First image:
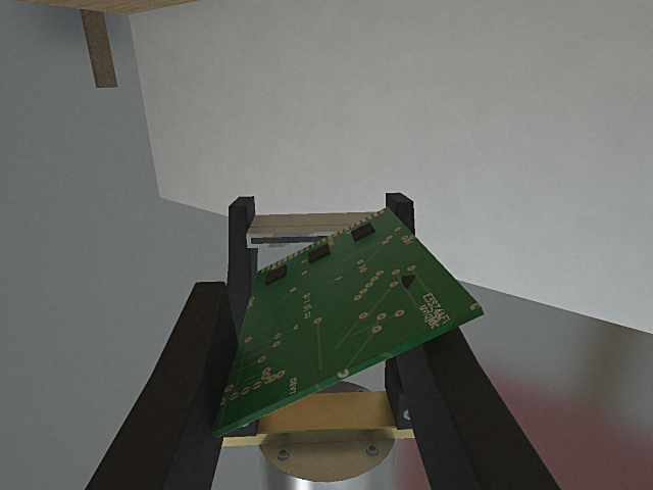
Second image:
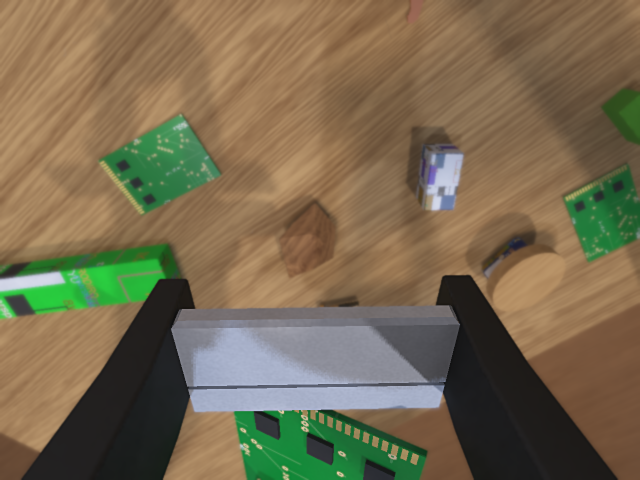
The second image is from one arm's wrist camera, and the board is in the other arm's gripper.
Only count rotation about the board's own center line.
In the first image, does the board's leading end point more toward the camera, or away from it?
away
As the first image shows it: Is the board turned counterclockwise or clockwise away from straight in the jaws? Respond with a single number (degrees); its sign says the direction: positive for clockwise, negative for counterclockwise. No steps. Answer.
-26
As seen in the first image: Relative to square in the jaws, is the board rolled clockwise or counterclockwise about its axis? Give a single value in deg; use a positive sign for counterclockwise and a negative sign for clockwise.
26
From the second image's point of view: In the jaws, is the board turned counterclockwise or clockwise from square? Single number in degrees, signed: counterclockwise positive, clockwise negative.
-26
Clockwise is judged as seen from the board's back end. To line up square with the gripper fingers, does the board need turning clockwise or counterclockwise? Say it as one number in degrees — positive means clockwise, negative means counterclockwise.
26
